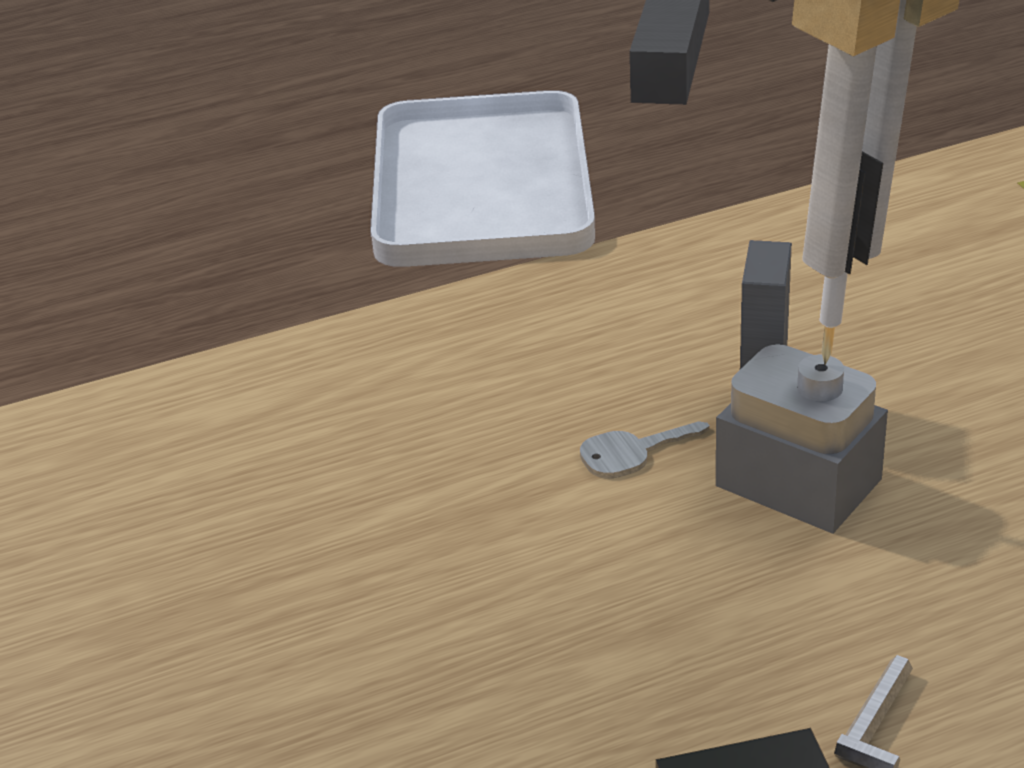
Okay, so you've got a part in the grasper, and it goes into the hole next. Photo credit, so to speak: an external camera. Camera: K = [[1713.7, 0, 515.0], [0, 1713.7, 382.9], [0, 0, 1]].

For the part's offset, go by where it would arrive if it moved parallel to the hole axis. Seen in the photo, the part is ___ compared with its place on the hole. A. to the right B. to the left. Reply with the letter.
A
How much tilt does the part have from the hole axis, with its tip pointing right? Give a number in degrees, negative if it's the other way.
-3
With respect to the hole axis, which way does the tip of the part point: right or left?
left
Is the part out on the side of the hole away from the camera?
Yes
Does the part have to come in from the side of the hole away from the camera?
Yes
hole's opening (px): [821, 367]
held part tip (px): [825, 364]
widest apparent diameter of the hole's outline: 14 px
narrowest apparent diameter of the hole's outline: 8 px
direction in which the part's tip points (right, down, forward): [0.01, 0.80, 0.60]
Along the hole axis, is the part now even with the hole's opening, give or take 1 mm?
yes
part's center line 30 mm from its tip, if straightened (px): [828, 300]
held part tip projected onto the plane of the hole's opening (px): [825, 365]
